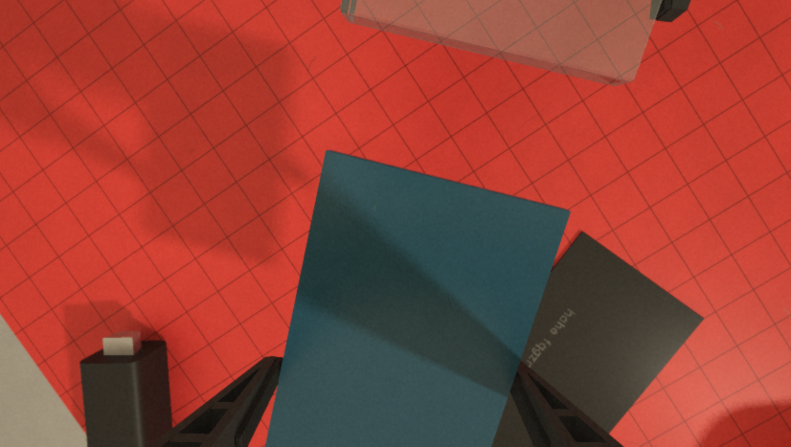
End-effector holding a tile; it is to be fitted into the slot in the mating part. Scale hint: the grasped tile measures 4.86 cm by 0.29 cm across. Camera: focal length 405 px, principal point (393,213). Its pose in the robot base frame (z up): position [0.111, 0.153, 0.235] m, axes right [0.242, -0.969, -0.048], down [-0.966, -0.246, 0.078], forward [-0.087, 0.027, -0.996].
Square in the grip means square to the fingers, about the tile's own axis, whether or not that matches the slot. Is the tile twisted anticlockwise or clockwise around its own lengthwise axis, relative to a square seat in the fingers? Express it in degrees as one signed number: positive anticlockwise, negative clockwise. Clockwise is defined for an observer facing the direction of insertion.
4.0

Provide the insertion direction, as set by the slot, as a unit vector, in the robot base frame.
[0.99, 0.00, 0.11]

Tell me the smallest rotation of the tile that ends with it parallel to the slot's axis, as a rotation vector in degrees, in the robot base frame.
[0, 0, 0]

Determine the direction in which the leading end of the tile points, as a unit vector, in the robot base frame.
[0.99, 0.00, 0.11]

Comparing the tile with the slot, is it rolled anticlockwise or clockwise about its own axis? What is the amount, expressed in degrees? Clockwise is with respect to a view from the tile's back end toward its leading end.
0.0 deg
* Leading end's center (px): (446,179)
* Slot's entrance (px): (482,50)
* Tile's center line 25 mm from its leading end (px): (415,295)
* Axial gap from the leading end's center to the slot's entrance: 24.5 mm
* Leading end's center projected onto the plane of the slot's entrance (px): (481,51)
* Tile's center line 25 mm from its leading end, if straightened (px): (415,295)
